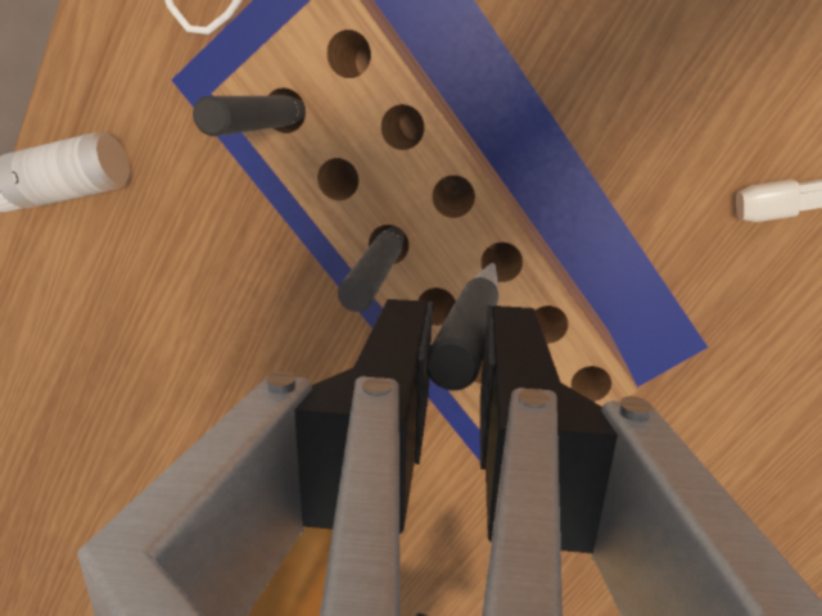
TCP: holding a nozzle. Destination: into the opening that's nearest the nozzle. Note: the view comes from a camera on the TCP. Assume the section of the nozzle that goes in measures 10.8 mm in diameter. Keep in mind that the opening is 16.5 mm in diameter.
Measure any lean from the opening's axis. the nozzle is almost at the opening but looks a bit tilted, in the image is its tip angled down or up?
its tip is angled down.
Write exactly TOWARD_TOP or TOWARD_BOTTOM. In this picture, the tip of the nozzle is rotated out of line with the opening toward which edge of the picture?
TOWARD_BOTTOM
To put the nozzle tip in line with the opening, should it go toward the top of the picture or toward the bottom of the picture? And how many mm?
0.8 mm down
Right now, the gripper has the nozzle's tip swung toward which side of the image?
Right
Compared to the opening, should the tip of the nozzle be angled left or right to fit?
Left.
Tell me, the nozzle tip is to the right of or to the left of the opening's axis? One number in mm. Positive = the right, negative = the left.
-3.7
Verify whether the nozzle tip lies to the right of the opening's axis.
no
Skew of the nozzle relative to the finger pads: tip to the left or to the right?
right
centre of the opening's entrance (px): (501, 262)
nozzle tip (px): (492, 265)
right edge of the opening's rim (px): (523, 263)
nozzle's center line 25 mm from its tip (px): (487, 277)
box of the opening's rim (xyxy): [480, 241, 523, 282]
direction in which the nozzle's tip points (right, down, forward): [0.20, -0.23, 0.95]
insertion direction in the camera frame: [0.12, -0.33, 0.94]
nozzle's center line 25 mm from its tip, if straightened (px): (493, 284)
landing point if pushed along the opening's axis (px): (492, 260)
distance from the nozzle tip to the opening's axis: 3.8 mm
